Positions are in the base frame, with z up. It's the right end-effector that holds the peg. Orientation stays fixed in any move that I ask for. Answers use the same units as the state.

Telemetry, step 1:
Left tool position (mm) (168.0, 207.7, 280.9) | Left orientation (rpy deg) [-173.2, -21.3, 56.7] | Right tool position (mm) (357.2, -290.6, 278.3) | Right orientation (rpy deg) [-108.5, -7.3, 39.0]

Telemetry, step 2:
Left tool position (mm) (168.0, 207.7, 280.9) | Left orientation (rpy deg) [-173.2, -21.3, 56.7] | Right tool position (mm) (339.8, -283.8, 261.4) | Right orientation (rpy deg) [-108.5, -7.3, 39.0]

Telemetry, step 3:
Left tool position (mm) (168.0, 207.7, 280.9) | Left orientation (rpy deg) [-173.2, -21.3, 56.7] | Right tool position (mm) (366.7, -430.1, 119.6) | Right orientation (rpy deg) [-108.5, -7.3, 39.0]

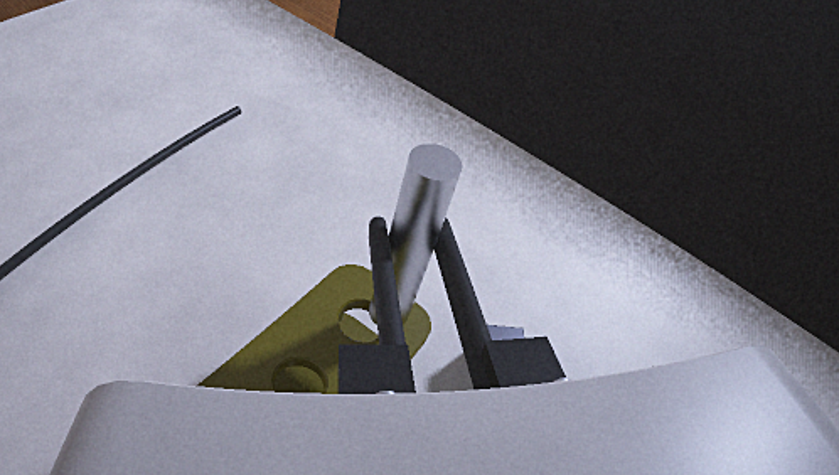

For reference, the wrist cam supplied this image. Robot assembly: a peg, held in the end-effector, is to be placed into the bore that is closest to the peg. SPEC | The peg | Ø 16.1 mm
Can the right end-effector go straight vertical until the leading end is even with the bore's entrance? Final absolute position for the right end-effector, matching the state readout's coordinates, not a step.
(366.7, -430.1, 115.7)
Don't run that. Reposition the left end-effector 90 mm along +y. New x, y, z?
(168.0, 297.7, 280.9)
